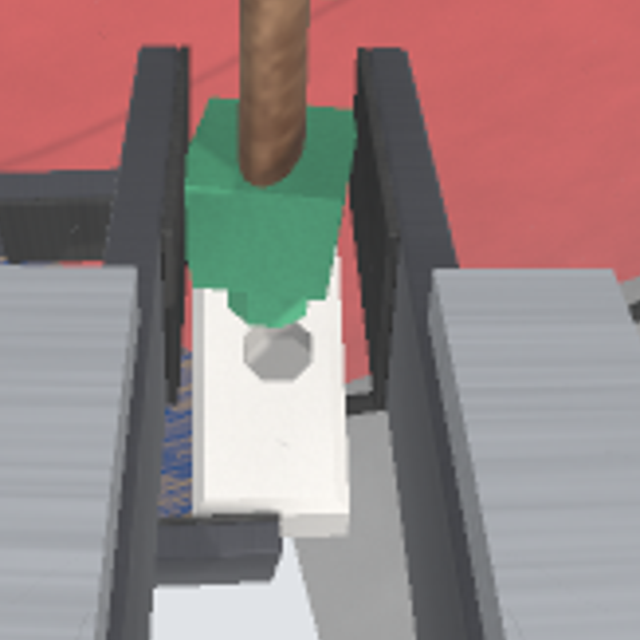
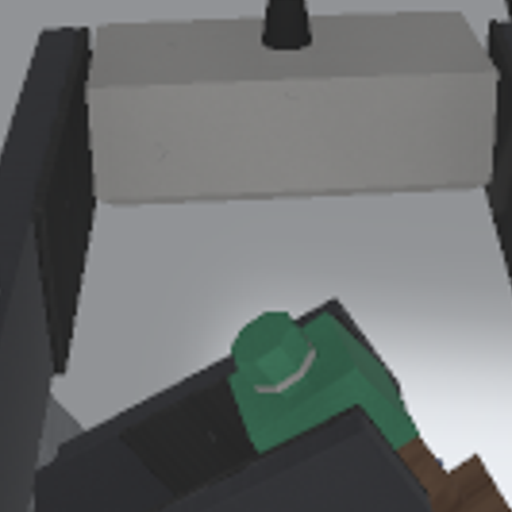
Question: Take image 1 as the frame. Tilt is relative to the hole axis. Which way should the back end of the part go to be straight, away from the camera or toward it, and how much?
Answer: Toward the camera, 31 degrees.

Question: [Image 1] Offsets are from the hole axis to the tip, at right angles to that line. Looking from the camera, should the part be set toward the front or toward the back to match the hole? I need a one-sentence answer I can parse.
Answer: It should be set toward the back.

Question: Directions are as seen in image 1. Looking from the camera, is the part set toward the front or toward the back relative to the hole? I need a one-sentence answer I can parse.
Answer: It is set toward the front.

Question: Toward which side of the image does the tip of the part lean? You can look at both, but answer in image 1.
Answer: Left

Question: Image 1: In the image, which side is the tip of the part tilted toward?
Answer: Left
